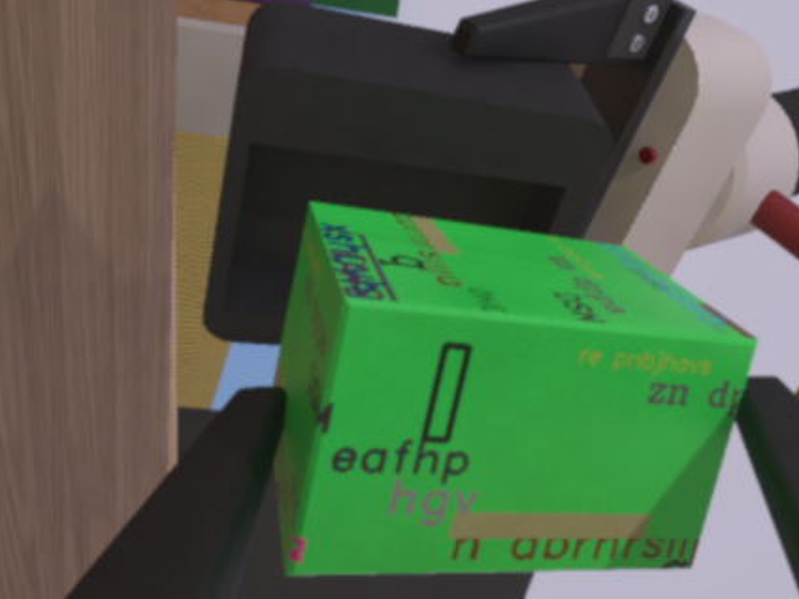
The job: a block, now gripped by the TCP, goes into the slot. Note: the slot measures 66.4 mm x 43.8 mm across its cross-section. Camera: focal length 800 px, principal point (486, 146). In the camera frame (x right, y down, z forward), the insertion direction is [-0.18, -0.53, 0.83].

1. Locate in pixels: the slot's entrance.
(394, 249)

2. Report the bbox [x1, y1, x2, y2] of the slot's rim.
[222, 142, 567, 334]

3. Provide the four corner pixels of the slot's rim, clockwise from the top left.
(250, 142), (567, 187), (508, 334), (222, 312)

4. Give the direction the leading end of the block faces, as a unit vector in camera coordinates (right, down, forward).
[-0.30, -0.21, 0.93]

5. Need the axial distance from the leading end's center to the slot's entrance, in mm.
32.9 mm

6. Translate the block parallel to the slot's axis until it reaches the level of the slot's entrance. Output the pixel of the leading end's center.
(430, 210)

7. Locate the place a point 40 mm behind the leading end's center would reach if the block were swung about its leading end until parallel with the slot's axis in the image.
(498, 527)

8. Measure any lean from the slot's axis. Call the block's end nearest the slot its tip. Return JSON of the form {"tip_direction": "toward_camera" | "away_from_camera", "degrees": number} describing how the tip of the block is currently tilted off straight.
{"tip_direction": "away_from_camera", "degrees": 18}

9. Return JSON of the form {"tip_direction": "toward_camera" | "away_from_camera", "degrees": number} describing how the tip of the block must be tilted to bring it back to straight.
{"tip_direction": "toward_camera", "degrees": 18}

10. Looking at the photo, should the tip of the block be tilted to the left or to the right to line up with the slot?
To the right.

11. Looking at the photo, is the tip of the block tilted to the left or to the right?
To the left.

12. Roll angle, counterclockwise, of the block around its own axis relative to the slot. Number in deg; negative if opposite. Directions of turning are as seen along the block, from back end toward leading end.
-2

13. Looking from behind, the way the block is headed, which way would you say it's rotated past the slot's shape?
Clockwise.

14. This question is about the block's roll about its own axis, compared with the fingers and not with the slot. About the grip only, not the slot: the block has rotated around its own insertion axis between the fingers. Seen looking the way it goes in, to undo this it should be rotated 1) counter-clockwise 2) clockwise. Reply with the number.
1

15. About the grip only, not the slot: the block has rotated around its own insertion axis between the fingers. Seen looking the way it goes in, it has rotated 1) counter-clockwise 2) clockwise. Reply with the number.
2

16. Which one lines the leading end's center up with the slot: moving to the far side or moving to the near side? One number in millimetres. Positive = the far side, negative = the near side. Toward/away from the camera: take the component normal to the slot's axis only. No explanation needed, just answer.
8.7

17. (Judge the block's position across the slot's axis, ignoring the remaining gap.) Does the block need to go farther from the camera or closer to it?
Farther from the camera, by 8.7 mm.

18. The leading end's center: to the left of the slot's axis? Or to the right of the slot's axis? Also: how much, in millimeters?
Right, 9.1 mm
